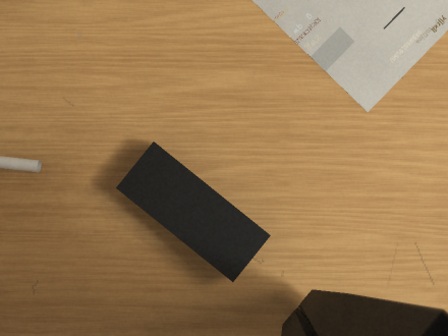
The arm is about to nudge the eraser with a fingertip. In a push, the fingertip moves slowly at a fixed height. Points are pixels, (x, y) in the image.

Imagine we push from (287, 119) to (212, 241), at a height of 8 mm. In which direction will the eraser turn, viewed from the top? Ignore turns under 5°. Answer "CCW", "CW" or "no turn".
CW

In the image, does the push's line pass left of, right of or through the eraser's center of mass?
Right of it

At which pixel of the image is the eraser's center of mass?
(193, 211)

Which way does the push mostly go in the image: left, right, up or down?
down
